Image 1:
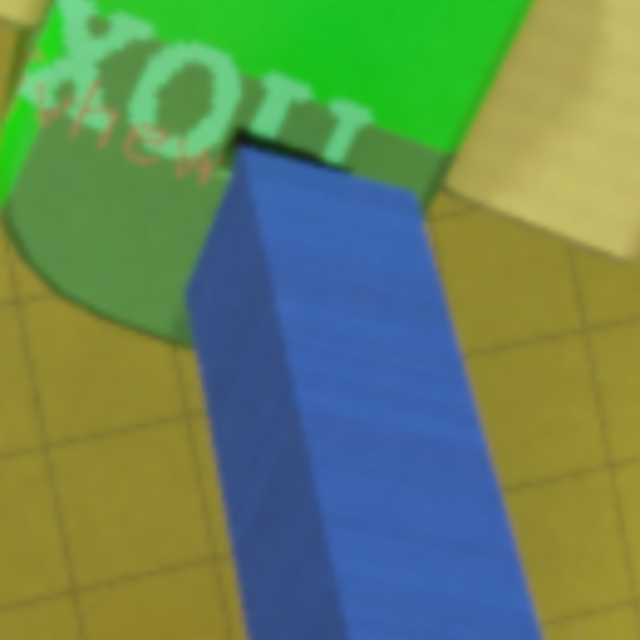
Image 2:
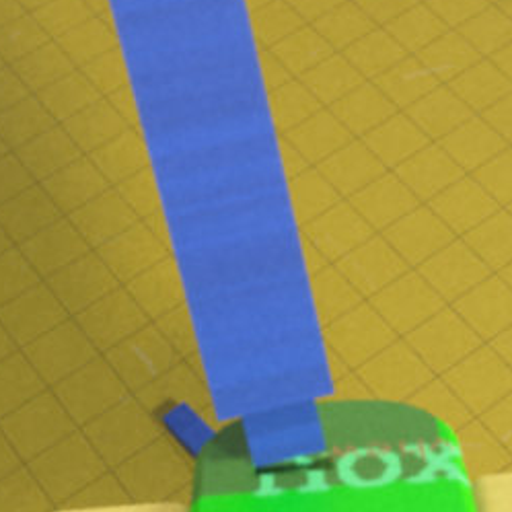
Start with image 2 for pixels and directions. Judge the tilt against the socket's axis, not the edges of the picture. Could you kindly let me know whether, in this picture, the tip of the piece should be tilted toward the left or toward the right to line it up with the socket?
The tip should be tilted toward the left.
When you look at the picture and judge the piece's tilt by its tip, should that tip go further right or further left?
The tip should go further left.
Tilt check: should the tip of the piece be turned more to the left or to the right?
left
